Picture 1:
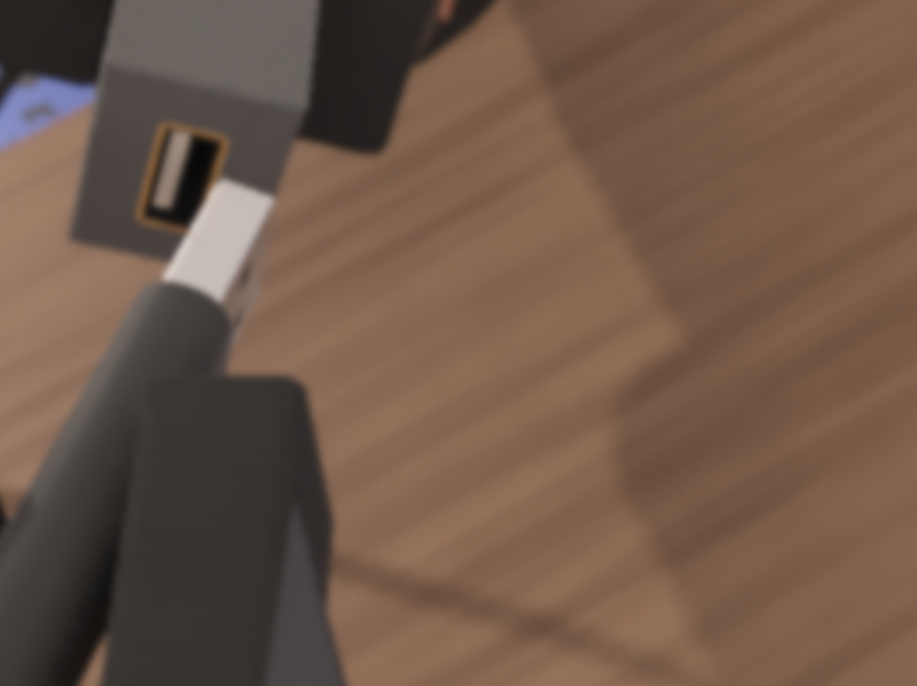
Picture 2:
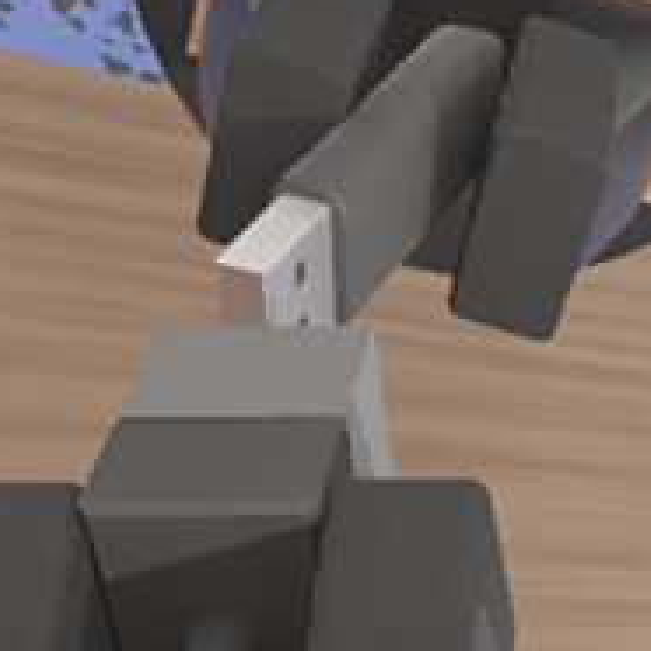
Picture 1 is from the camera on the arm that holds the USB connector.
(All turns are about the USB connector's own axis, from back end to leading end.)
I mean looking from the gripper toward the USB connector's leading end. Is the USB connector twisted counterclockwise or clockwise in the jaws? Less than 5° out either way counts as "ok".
Clockwise
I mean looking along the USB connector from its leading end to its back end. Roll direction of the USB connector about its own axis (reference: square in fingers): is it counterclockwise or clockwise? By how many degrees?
Counterclockwise, 15°
